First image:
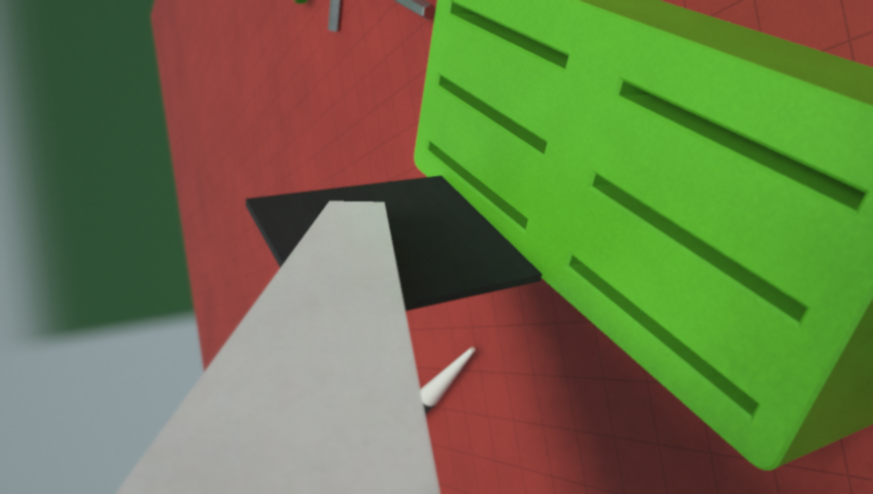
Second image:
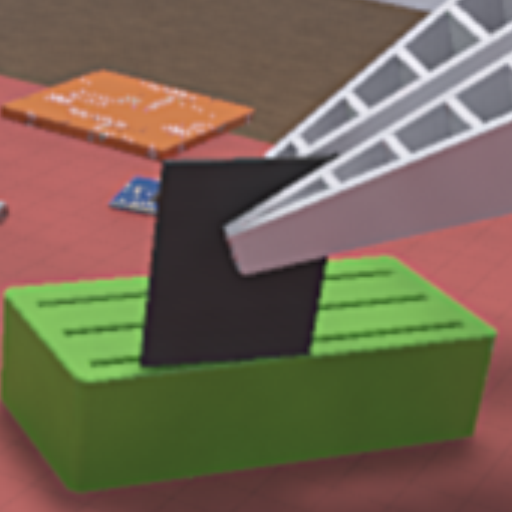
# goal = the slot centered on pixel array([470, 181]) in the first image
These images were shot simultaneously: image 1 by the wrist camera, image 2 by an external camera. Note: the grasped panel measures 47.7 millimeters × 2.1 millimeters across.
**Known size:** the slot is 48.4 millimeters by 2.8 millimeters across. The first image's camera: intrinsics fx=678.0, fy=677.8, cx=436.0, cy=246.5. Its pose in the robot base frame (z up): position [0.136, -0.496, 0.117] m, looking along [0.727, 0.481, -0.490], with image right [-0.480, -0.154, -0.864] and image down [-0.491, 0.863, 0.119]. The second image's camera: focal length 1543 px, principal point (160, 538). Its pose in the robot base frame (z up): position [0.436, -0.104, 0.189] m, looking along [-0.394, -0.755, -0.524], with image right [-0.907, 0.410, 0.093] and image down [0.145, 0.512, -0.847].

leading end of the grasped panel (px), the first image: (486, 223)
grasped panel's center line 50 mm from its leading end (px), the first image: (294, 254)
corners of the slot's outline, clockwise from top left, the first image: (427, 140), (526, 220), (523, 230), (426, 150)
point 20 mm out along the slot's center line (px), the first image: (402, 187)
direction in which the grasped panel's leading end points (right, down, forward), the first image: [0.87, -0.15, 0.47]
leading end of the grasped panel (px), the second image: (226, 359)
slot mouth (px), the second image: (178, 353)
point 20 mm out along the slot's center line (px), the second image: (186, 281)
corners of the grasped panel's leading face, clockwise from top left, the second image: (138, 364), (307, 351), (310, 355), (140, 368)
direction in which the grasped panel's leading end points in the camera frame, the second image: [-0.11, 0.83, 0.55]
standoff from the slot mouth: 0.3 mm
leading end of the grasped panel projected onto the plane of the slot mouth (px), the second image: (226, 360)
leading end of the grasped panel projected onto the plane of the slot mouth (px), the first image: (487, 223)
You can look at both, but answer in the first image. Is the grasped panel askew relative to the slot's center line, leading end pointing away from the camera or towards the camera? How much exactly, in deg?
towards, 1 deg
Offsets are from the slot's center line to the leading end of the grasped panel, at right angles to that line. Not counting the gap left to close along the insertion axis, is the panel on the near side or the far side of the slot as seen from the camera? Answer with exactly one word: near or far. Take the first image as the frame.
near
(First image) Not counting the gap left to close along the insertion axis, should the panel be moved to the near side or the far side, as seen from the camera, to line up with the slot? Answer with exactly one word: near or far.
far
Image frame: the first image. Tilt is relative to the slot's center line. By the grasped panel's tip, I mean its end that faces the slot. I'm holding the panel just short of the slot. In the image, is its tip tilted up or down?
Up
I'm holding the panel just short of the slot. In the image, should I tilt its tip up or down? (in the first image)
Down
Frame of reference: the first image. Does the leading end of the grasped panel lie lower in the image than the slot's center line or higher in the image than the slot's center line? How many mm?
lower, 11.0 mm
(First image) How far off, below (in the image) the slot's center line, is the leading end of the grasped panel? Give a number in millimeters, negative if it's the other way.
11.0
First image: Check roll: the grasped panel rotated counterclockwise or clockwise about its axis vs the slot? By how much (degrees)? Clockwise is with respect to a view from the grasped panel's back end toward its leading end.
clockwise, 3 deg
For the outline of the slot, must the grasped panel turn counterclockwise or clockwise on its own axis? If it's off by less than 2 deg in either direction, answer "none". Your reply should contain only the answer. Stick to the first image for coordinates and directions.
counterclockwise
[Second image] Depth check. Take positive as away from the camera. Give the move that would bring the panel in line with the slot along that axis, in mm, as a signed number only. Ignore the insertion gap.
+0.8
